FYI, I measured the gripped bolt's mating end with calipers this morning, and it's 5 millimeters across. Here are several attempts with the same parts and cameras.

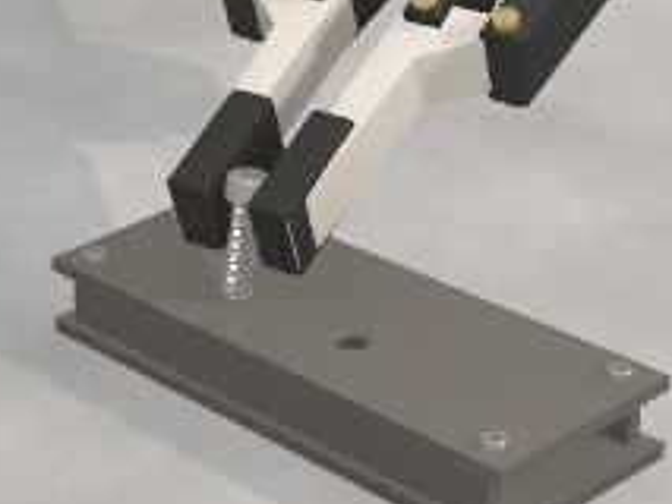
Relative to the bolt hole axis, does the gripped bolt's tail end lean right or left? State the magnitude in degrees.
Right, 6°

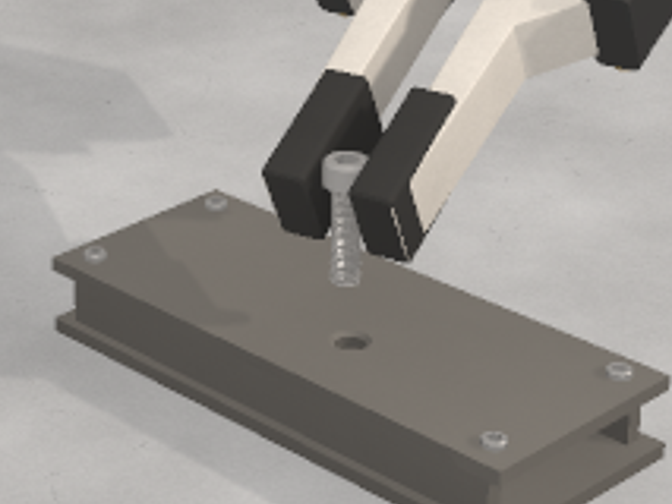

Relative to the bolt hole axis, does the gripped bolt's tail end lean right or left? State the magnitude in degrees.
0°

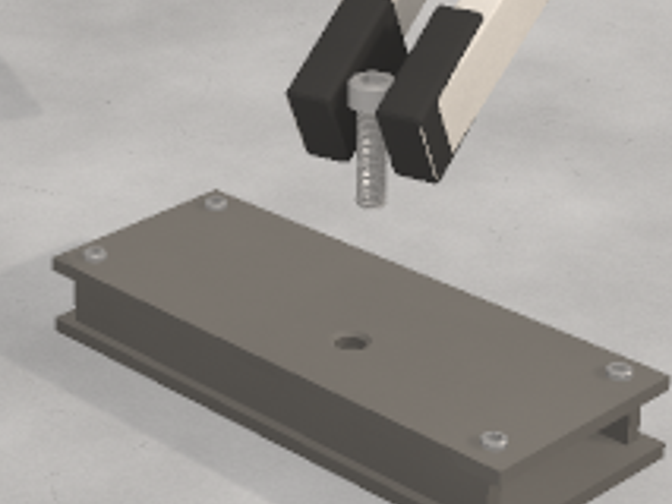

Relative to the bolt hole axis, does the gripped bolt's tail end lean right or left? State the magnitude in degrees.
0°

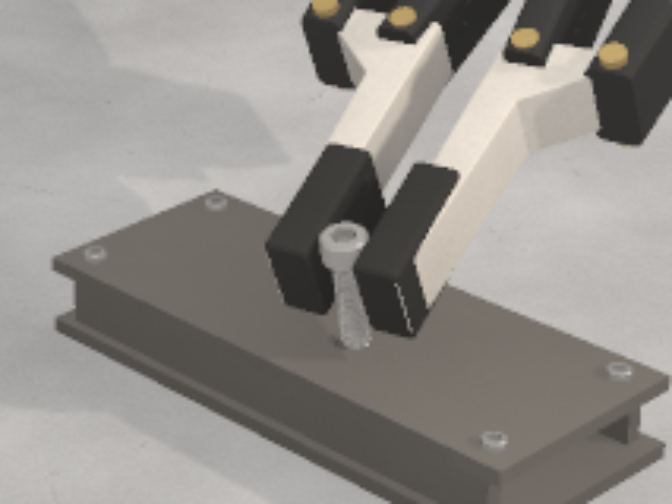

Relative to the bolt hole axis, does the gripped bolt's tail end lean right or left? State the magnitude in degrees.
Left, 6°
